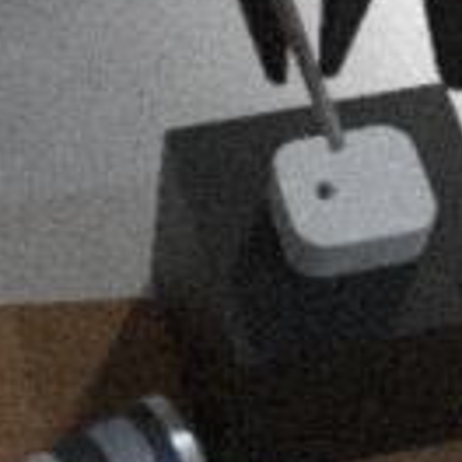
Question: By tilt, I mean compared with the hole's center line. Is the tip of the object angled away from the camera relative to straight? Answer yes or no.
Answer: yes

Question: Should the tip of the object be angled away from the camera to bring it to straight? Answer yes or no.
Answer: no

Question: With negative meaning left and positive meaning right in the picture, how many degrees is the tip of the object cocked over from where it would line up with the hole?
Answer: 19°
